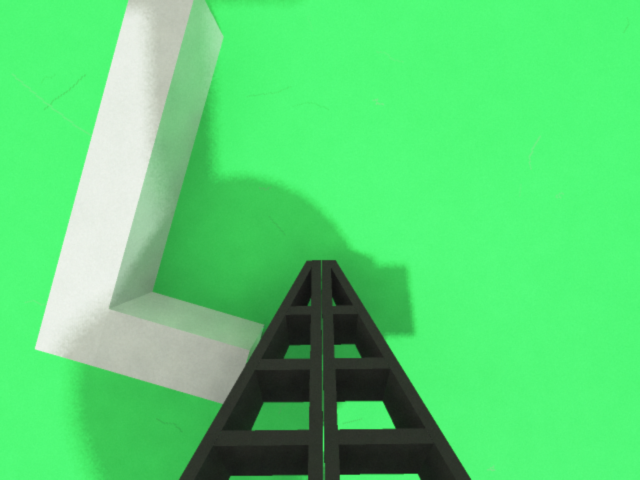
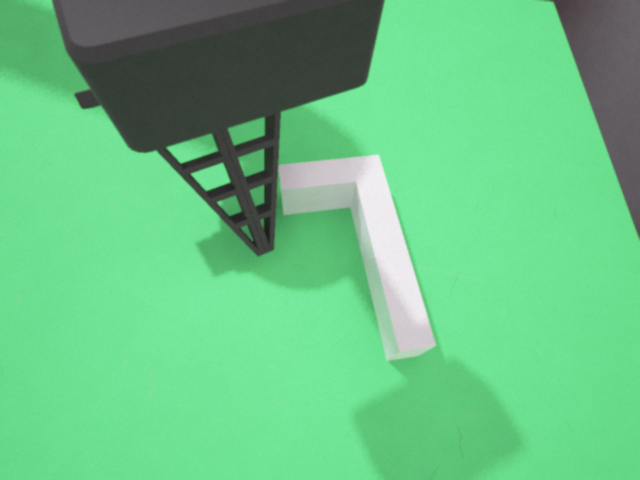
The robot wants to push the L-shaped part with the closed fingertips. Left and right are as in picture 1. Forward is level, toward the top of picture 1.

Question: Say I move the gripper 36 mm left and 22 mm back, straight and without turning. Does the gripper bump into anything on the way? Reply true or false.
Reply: true

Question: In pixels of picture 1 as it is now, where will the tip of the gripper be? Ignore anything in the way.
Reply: (210, 341)

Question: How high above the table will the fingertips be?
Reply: 5 mm
